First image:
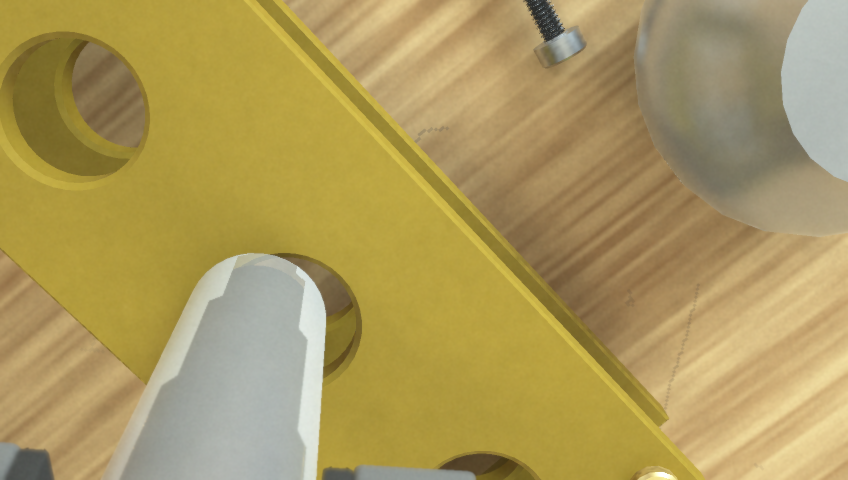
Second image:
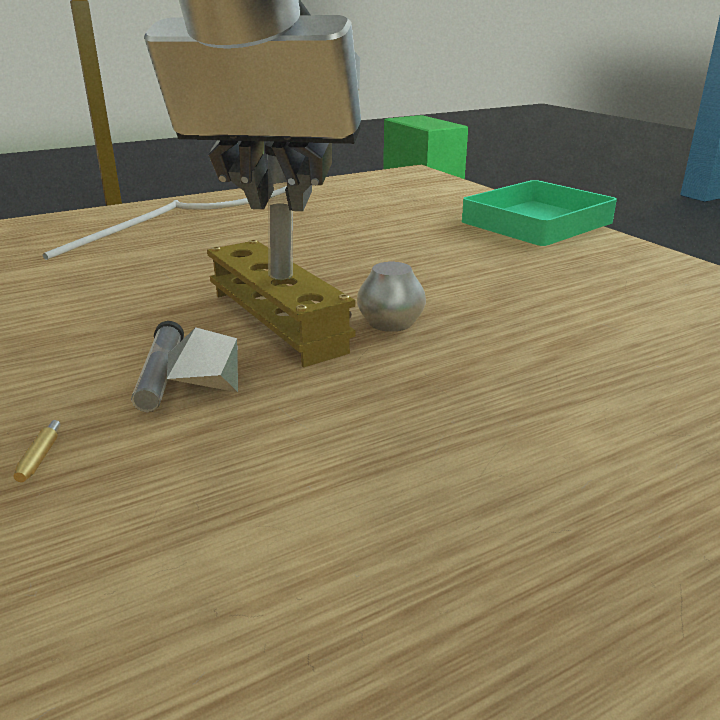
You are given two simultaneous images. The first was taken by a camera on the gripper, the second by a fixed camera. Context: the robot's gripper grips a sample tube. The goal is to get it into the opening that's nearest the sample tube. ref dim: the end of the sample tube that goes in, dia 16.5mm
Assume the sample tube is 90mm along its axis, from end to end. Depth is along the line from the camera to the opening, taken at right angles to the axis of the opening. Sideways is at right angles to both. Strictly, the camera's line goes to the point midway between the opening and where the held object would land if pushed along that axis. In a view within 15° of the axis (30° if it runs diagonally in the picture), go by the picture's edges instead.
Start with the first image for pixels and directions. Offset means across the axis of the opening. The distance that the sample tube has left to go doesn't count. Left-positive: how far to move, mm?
-3.7 mm
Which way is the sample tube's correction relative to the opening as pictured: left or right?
Right
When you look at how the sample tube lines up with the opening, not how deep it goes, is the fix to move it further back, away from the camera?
Yes
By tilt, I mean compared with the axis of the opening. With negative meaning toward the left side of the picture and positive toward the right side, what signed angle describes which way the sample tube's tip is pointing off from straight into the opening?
-3°
